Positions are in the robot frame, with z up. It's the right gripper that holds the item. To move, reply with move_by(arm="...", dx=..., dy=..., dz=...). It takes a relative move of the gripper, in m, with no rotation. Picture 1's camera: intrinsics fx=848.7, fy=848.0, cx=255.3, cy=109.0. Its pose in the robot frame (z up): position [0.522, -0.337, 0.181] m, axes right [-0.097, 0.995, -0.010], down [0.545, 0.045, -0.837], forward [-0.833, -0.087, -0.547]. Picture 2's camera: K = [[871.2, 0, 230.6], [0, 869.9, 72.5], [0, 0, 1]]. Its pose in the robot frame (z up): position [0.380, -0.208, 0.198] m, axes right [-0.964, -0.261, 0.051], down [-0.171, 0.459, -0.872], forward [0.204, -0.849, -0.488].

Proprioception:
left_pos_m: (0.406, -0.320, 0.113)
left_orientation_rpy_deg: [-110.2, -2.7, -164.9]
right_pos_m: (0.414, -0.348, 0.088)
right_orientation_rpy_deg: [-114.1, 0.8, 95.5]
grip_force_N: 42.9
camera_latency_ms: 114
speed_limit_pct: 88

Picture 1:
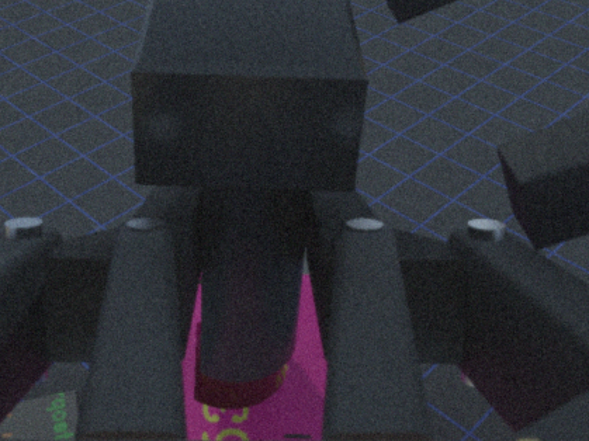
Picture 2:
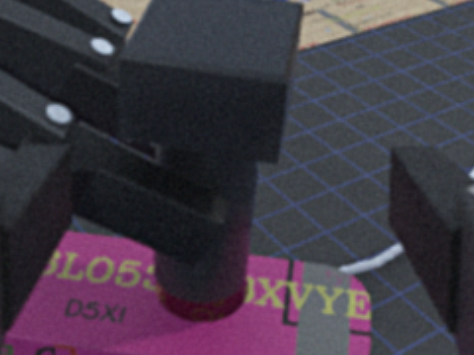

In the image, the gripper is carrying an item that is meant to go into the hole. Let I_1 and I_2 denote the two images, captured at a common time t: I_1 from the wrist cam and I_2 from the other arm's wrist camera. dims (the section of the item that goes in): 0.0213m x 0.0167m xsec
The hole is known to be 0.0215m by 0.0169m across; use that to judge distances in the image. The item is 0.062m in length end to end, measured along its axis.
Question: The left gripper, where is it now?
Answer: (0.406, -0.320, 0.113)
